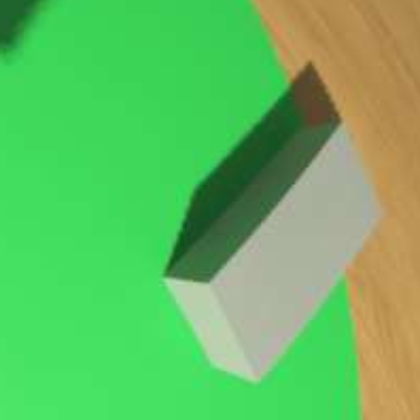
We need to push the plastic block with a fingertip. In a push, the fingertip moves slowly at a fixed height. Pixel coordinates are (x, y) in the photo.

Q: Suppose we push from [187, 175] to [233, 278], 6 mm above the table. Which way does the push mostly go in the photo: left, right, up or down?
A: down

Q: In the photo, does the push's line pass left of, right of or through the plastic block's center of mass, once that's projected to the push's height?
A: Left of it

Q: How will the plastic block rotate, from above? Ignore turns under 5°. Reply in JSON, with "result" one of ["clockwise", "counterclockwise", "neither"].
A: {"result": "counterclockwise"}
